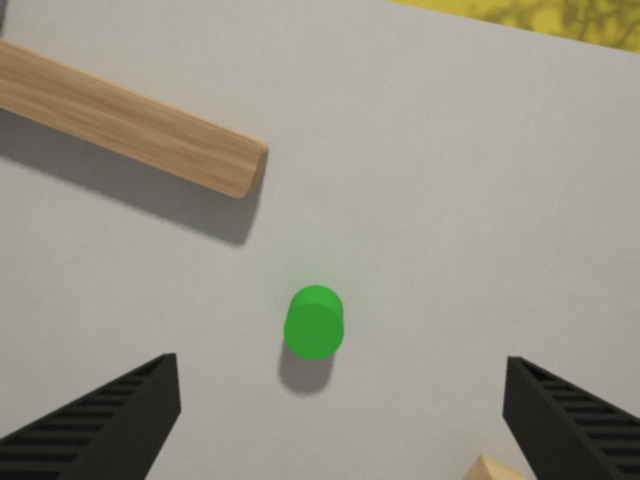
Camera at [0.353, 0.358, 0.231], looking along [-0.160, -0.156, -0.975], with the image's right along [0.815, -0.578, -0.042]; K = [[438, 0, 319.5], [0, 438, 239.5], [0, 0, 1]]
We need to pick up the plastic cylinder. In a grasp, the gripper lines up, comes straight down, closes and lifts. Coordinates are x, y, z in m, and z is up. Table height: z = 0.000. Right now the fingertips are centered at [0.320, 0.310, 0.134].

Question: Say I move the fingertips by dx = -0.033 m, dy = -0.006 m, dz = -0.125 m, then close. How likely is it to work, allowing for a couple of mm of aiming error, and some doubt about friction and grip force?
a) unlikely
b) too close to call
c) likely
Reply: c
